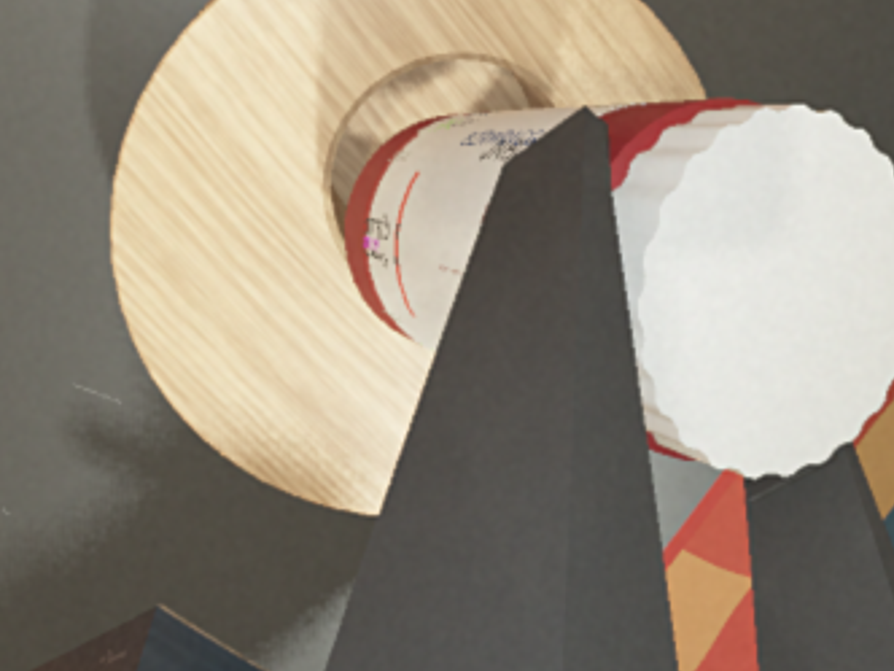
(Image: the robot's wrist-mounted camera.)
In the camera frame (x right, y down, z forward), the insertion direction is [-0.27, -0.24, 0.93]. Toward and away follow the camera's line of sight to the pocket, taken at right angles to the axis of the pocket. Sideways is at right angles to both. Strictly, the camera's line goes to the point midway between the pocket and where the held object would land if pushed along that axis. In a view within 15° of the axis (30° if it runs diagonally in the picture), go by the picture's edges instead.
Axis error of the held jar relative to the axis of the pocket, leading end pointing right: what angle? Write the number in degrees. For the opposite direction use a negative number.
-18
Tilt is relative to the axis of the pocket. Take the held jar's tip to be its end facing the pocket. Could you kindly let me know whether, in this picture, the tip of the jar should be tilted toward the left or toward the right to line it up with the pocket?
The tip should be tilted toward the right.
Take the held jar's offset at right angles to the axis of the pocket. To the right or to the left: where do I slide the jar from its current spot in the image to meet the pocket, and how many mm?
To the right, 6 mm
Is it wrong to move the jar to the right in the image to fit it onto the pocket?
No
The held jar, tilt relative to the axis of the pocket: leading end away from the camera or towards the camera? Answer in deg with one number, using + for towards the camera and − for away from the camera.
-4
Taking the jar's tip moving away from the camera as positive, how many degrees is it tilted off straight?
4°
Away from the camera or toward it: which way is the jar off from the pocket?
away
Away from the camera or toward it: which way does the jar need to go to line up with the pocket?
toward
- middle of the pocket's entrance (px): (458, 187)
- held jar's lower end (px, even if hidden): (452, 231)
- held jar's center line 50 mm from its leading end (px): (562, 252)
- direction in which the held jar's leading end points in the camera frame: [-0.50, -0.02, 0.87]
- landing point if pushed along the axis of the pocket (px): (443, 214)
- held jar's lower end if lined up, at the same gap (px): (468, 203)
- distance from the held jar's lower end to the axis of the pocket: 7 mm
